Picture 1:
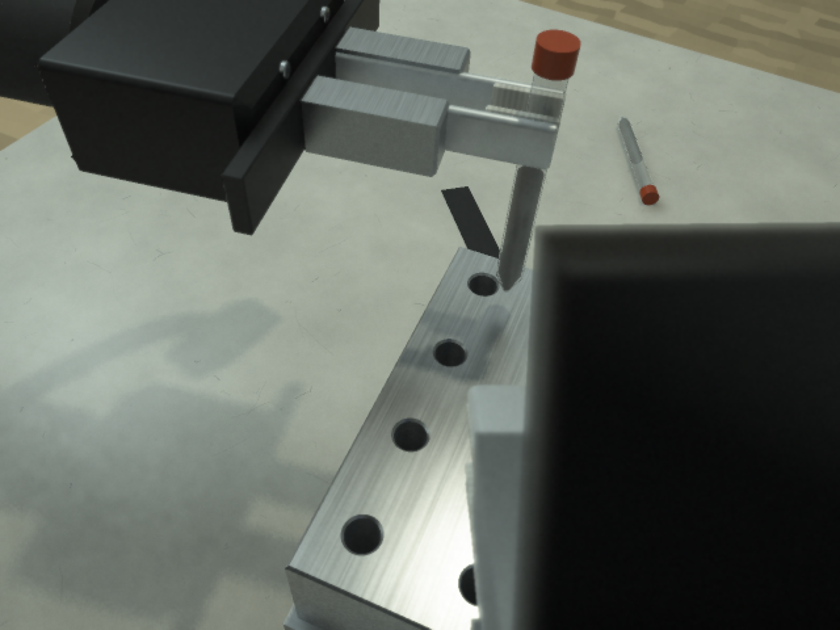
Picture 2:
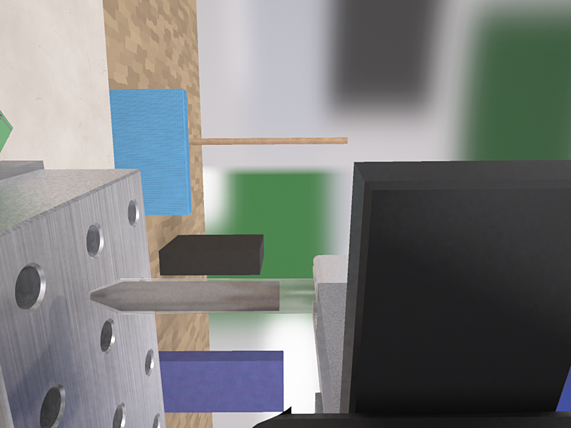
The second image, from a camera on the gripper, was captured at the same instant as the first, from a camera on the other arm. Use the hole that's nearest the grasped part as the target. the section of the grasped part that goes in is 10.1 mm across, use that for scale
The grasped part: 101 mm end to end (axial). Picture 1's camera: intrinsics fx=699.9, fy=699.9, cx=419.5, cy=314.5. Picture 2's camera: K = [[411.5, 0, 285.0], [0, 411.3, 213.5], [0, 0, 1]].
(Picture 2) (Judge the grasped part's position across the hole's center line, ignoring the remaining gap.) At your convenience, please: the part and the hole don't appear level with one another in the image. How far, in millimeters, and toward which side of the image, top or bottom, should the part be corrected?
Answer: Toward the top, 2.5 mm

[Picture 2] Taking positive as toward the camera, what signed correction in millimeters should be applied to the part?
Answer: +12.9 mm

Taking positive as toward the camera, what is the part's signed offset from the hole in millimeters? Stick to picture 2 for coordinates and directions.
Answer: -12.9 mm

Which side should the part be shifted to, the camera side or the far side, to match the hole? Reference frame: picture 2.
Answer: The camera side, 12.9 mm.
